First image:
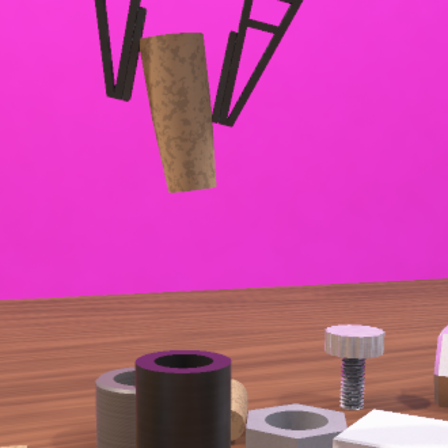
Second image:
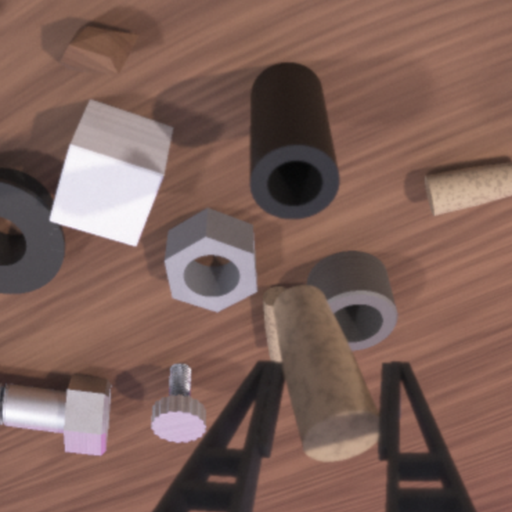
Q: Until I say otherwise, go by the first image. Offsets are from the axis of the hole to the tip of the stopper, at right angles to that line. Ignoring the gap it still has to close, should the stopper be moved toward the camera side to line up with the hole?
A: Yes
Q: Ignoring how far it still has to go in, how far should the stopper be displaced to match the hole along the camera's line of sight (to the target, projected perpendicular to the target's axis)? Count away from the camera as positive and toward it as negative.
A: -2 mm
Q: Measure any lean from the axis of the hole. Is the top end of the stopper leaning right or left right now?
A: Left
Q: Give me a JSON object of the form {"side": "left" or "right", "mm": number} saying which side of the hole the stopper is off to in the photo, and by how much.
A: {"side": "right", "mm": 2}
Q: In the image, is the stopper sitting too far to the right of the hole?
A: Yes
